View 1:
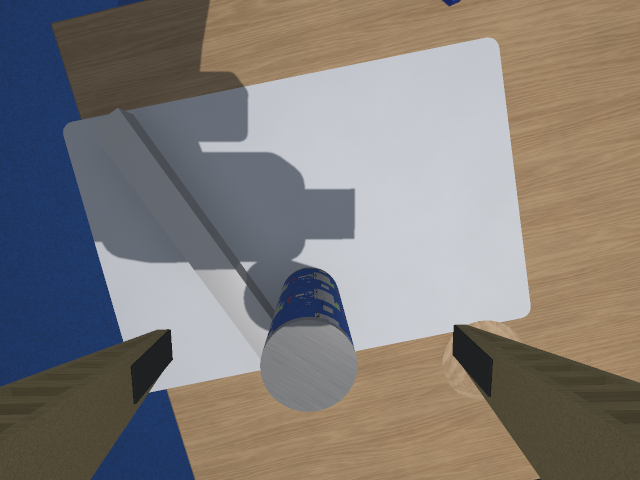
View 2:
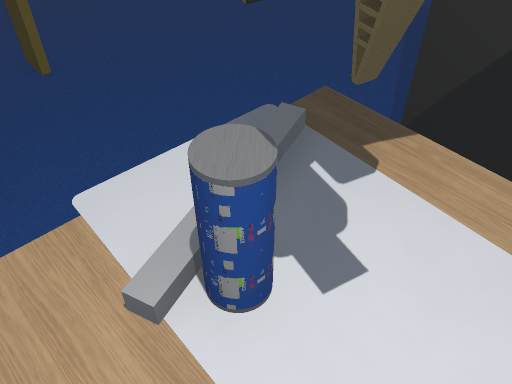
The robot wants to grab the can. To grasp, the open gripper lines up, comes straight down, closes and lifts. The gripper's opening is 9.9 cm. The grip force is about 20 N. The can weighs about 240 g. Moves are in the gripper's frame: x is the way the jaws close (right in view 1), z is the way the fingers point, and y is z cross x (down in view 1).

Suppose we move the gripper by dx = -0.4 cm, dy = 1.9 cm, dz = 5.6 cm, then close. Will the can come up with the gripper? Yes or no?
No

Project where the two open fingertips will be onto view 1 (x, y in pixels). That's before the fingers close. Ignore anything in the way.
(210, 333) and (402, 330)
